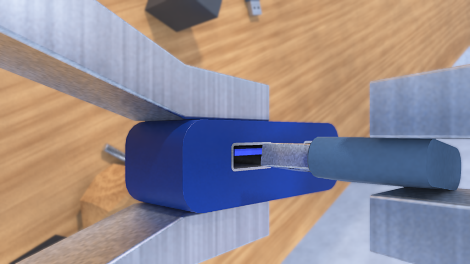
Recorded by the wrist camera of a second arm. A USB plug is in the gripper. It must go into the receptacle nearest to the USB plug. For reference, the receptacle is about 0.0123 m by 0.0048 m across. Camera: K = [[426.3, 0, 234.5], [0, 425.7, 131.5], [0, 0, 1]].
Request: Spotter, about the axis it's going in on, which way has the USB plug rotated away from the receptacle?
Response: Clockwise
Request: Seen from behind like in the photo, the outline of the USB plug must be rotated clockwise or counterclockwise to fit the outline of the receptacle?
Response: counterclockwise
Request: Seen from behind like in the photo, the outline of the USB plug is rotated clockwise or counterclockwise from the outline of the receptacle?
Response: clockwise
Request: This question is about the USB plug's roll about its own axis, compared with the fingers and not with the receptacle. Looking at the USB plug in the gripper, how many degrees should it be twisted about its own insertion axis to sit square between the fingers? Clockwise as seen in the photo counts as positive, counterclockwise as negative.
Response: -9°
